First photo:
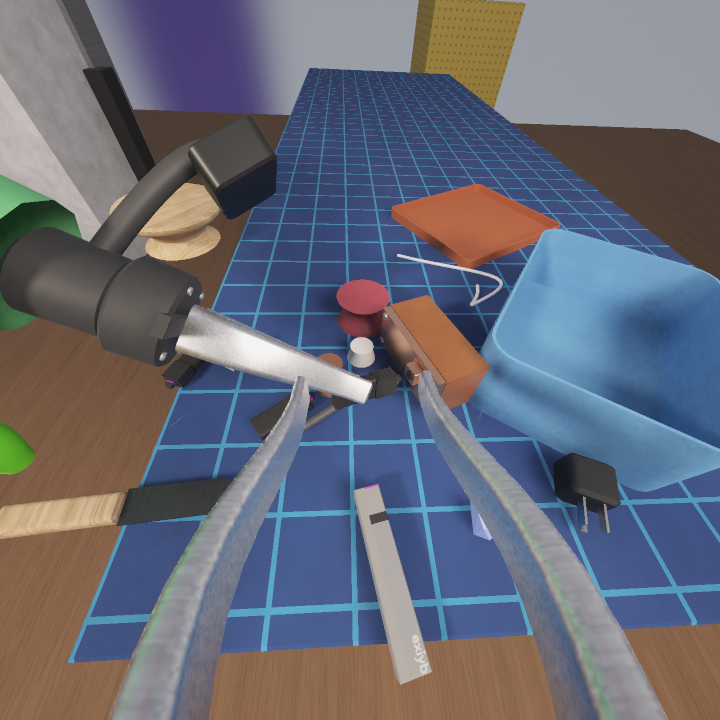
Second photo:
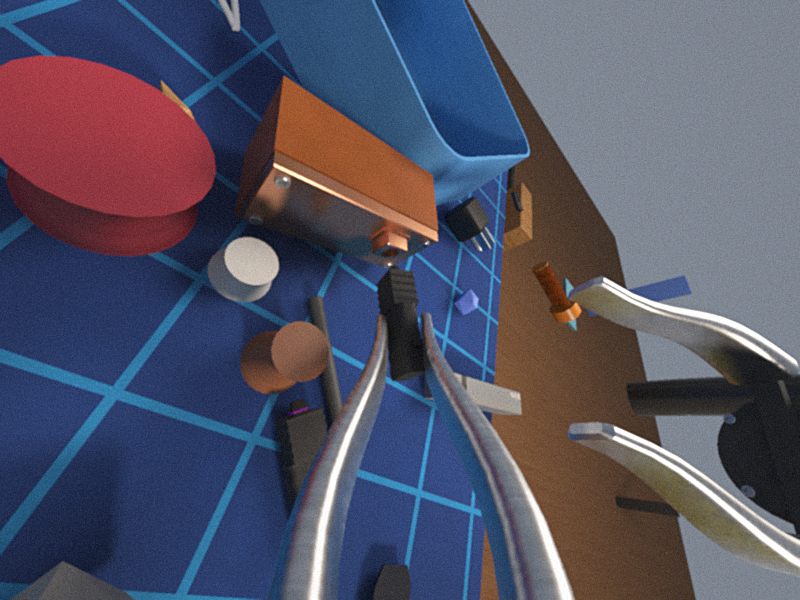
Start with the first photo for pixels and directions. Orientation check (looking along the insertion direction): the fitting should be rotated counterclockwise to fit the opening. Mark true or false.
False
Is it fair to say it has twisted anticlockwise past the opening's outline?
Yes
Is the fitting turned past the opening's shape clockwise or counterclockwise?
counterclockwise
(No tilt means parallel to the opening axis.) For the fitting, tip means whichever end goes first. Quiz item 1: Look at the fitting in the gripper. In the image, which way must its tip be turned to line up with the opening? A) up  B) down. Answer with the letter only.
A
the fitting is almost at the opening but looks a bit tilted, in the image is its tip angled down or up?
its tip is angled down.
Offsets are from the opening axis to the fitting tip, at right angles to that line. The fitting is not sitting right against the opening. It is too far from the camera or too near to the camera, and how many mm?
Too near to the camera, by 1.5 mm.
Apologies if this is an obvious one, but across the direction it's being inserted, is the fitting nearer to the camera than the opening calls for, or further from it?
nearer
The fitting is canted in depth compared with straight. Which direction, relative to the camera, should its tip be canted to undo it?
Toward the camera
